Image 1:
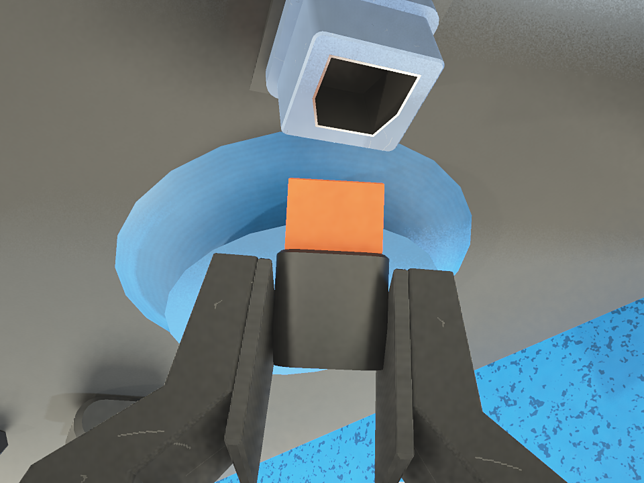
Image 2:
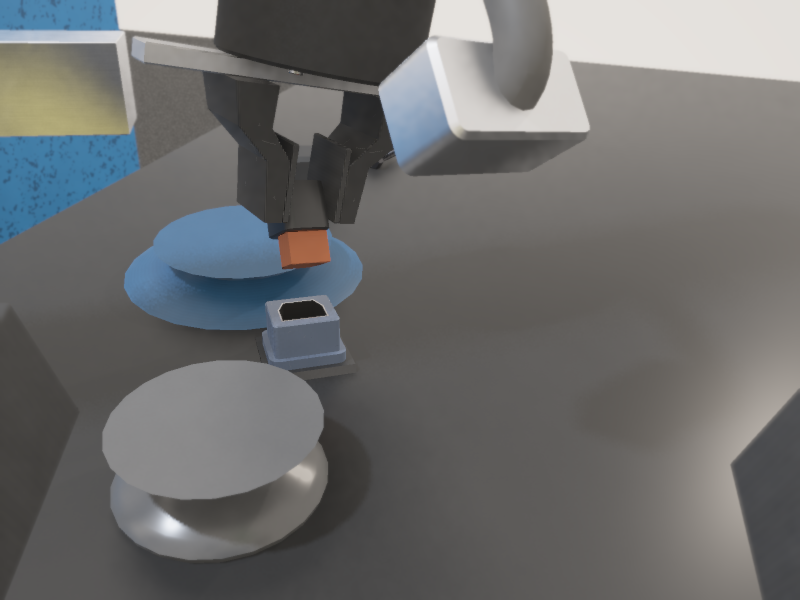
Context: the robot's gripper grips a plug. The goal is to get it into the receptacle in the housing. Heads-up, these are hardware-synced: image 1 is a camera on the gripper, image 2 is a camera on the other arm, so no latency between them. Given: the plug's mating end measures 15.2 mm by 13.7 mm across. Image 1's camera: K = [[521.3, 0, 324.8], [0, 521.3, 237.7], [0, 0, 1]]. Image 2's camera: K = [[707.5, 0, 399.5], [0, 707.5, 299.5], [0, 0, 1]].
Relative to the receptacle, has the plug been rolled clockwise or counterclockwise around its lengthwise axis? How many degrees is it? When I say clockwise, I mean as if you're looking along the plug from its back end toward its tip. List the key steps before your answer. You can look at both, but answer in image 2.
Across its tip, its midline runs from [283, 267] to [322, 264]
Matched to the receptacle, that would run from [282, 268] to [324, 263]
So it's rolled about 17° counterclockwise
Answer: 17 degrees counterclockwise
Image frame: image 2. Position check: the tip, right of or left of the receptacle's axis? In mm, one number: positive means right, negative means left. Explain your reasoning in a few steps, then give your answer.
Tip at [303, 265], receptacle at [301, 309]
Gap along the axis ≈ 12.7 mm
Pushed straight in, it lands at [304, 297]
Its miss has a component of 3.9 px right
Scale that way ≈ 2.8 px/mm
Offset = 3.9 / 2.8 = 1.4 mm
Answer: 1.4
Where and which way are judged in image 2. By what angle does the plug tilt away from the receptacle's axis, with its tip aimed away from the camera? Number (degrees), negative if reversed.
-28
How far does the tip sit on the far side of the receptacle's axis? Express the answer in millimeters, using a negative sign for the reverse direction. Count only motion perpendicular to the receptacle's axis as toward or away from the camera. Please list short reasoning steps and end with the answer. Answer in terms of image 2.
Image 2: tip at [303, 265], receptacle at [301, 309]
Image 1: tip at [333, 190], receptacle at [359, 100]
Let g be the gap along the axis, d the offset away from image 2's camera, and s the offset to the right in image 2
s ≈ 1.4 mm
In image 2 it looks 15.8 mm out along the axis: 0.9 g + 0.43 d = 15.8
In image 1 it looks -7.7 mm across the axis (right is positive): -0.66 d - 0.75 s = -7.7
Solving: g = 12.7 mm, d = 10.1 mm
Answer: 10.1
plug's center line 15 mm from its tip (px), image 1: [330, 277]
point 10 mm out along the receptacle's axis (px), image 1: [369, 141]
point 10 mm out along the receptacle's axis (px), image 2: [300, 283]
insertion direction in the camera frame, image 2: [-0.01, 0.91, 0.42]
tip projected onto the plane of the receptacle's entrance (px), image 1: [325, 138]
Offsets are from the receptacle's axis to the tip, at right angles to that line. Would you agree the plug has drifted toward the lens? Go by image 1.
No
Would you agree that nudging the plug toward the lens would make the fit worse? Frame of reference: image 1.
No
